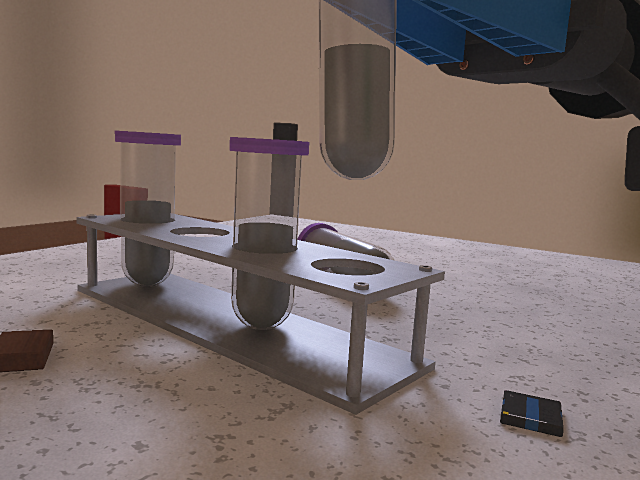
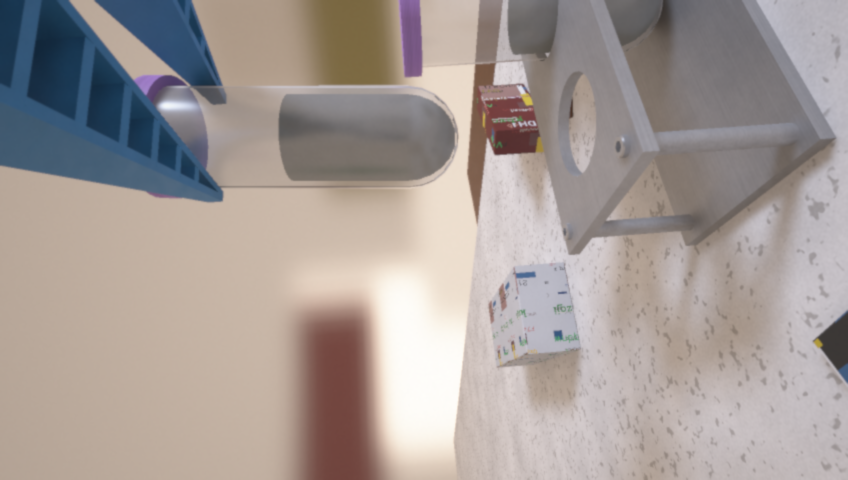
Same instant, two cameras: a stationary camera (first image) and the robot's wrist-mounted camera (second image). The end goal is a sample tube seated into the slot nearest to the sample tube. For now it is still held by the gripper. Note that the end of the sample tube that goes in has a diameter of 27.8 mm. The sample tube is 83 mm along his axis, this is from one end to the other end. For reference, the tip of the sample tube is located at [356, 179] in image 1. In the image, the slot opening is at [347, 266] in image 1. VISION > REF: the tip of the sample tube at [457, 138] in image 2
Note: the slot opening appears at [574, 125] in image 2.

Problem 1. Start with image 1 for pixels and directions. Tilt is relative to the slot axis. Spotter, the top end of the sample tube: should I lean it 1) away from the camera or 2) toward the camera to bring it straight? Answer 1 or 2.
2
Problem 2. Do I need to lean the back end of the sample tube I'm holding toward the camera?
Yes.
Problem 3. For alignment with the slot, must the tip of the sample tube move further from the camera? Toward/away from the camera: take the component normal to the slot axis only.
yes
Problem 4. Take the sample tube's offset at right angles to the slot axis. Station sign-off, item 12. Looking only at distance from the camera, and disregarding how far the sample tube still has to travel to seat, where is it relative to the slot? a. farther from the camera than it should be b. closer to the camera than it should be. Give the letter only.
b
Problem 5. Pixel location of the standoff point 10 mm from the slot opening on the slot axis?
[349, 240]
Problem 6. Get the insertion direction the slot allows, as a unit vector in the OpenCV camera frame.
[-0.06, 0.98, 0.17]
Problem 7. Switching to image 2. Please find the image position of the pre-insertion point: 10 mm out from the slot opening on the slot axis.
[539, 127]
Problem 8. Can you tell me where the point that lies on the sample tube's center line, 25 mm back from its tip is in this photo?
[367, 138]
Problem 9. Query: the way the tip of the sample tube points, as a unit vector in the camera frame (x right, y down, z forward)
[1.00, 0.00, -0.01]
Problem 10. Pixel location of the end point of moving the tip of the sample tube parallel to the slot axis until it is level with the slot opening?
[575, 130]
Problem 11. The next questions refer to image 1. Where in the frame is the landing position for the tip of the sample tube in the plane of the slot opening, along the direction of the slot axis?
[350, 267]
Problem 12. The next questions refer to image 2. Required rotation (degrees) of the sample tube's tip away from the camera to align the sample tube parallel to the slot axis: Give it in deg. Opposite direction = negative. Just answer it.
3
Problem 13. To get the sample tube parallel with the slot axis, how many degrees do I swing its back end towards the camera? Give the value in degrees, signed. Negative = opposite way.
3
